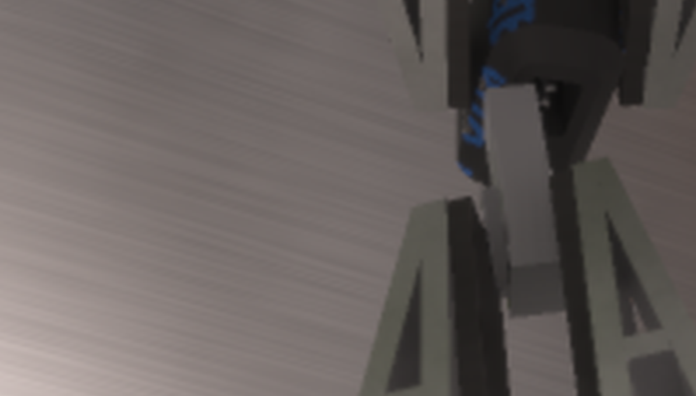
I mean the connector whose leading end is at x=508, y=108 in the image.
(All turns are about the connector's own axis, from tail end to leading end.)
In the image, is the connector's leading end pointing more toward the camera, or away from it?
Away
